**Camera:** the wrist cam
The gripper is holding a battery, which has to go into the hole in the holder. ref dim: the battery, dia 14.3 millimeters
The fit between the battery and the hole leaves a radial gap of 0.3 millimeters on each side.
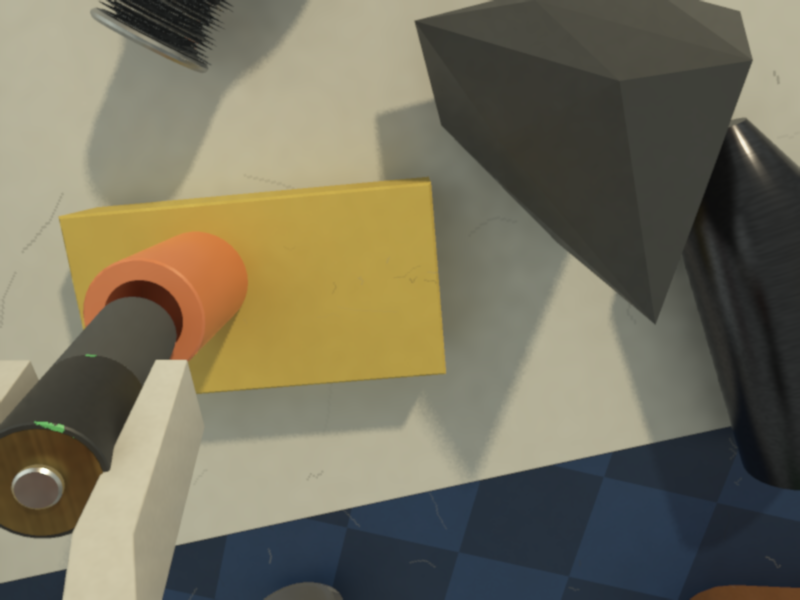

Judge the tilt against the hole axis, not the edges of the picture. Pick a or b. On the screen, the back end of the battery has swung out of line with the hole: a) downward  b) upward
a

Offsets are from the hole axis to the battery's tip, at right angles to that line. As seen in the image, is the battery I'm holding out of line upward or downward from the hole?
downward

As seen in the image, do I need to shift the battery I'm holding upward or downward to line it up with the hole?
upward

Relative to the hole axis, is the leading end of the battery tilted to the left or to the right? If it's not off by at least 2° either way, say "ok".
Left

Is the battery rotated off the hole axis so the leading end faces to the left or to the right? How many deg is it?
Left, 11°
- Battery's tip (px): [135, 334]
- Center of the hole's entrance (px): [143, 318]
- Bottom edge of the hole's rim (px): [147, 356]
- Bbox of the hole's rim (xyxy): [103, 279, 183, 356]
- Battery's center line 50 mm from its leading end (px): [40, 483]
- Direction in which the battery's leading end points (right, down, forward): [-0.18, -0.27, 0.95]
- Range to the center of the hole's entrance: 13.1 cm
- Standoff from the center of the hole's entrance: 4.1 mm
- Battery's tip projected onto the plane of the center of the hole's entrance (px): [144, 328]
